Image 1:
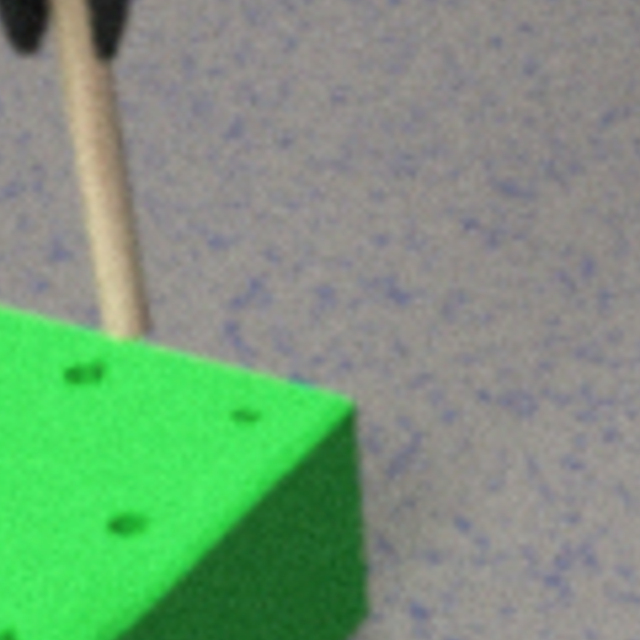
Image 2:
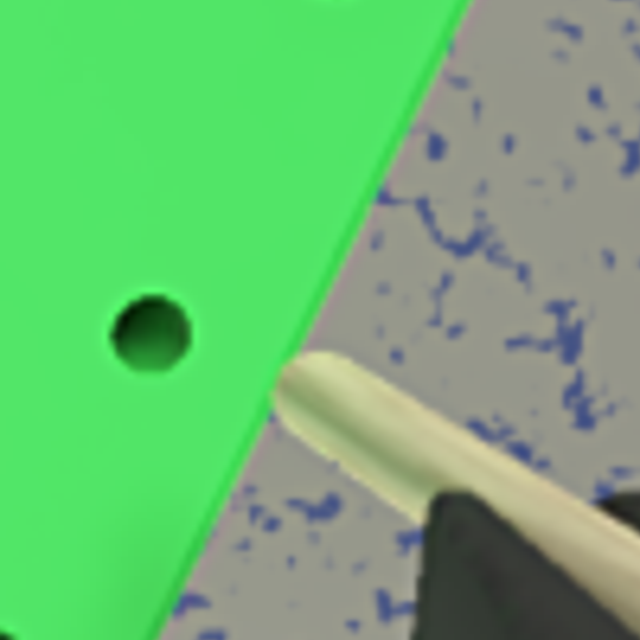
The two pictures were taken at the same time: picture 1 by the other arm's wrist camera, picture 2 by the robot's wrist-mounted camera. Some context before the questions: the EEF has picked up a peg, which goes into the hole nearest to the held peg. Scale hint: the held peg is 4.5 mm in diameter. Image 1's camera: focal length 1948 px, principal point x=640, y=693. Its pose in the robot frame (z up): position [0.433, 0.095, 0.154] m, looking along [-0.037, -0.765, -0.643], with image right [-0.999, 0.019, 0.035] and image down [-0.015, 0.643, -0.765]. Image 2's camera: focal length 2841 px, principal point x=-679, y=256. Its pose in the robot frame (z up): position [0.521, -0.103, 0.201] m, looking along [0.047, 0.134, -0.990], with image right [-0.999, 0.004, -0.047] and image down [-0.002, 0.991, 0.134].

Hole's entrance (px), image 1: x=129, y=524
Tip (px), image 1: x=129, y=333
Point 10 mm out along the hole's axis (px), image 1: x=116, y=444
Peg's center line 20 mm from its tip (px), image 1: x=98, y=143
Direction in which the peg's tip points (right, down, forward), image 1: [-0.03, 0.76, 0.65]
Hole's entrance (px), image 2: x=151, y=334
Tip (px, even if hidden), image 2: x=314, y=392
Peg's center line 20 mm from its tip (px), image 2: x=447, y=480
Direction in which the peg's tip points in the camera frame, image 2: [0.05, -0.15, 0.99]
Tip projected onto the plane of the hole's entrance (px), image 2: x=200, y=323
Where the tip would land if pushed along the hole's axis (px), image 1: x=157, y=520
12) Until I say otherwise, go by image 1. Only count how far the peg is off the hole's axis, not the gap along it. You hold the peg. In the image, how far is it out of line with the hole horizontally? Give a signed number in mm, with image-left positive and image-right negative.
-2.9 mm
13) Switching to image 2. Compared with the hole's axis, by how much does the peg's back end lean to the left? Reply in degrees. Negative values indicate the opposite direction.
0
